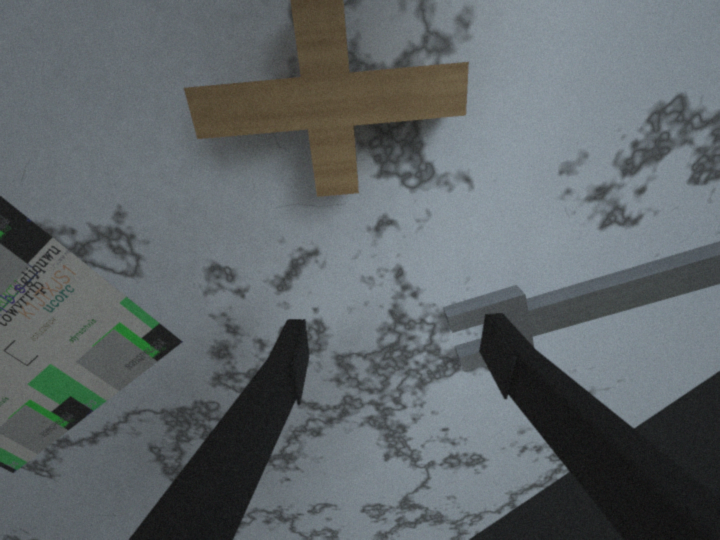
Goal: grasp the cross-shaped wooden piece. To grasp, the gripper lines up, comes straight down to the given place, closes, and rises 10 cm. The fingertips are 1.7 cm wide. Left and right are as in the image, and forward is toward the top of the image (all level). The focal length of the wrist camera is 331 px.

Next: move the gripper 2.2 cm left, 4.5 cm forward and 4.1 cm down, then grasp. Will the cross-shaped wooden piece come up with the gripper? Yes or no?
No

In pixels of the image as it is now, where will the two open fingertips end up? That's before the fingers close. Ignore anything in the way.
(260, 193) and (412, 189)
